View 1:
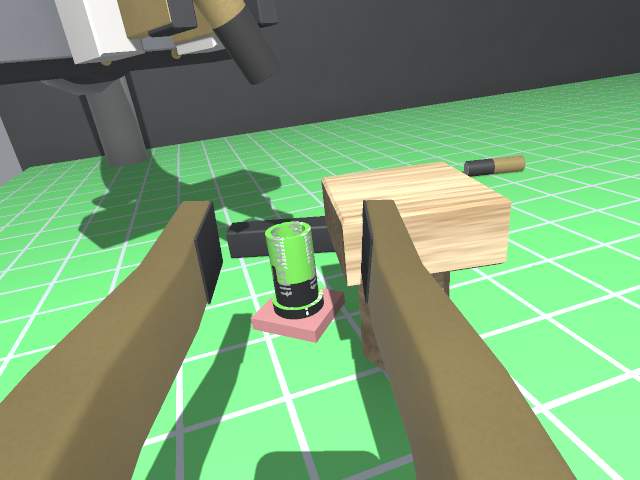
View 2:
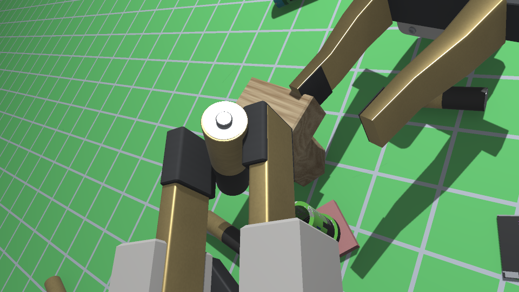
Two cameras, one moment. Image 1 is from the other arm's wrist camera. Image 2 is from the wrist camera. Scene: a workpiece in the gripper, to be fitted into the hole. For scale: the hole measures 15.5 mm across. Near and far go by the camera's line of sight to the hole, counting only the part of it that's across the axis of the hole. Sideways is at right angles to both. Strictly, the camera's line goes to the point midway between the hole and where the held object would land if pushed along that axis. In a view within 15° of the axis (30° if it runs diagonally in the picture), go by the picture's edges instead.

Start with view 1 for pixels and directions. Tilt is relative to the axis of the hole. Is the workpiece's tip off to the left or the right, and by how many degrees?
The right, 25°
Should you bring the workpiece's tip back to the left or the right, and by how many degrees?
The left, 25°
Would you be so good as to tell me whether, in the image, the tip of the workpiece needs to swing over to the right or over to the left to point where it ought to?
It needs to swing 25° over to the left.
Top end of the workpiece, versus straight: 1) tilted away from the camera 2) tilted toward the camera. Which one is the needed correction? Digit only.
1
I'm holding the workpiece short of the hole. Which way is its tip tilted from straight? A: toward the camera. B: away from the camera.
B
